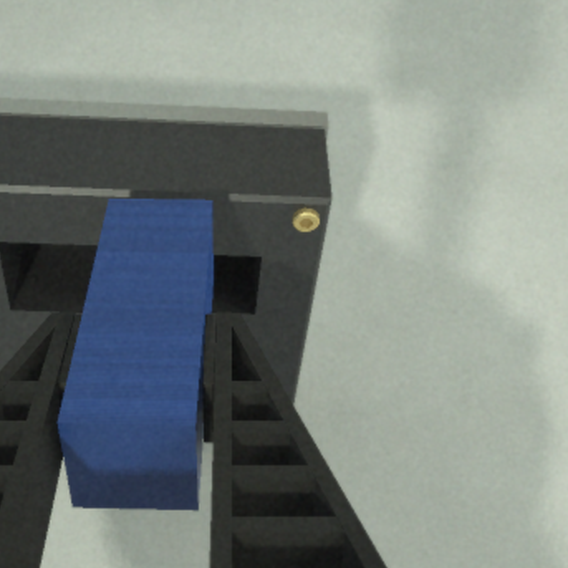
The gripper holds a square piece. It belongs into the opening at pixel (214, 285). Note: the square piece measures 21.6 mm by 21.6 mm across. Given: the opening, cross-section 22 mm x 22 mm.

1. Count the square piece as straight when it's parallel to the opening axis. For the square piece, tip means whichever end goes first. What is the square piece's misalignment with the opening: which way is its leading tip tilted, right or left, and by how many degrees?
Right, 2 degrees
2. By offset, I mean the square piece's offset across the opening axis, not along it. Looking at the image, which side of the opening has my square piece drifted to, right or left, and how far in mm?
Left, 12.4 mm
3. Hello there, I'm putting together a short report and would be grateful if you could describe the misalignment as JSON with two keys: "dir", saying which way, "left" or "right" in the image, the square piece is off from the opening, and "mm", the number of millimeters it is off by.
{"dir": "left", "mm": 12.4}
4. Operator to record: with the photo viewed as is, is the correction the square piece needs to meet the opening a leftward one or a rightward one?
Rightward
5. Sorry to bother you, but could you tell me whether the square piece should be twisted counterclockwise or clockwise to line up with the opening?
Clockwise
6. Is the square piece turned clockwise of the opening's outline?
No.
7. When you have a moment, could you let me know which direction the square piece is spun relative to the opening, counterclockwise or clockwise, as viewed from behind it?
Counterclockwise
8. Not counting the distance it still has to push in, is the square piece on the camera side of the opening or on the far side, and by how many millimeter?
On the camera side, 29.2 mm.
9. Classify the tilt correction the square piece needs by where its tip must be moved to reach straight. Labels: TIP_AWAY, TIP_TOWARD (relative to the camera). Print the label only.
TIP_TOWARD
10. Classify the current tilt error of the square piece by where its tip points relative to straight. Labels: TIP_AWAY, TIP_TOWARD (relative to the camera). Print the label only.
TIP_AWAY
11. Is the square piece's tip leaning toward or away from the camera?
It's leaning away from the camera.
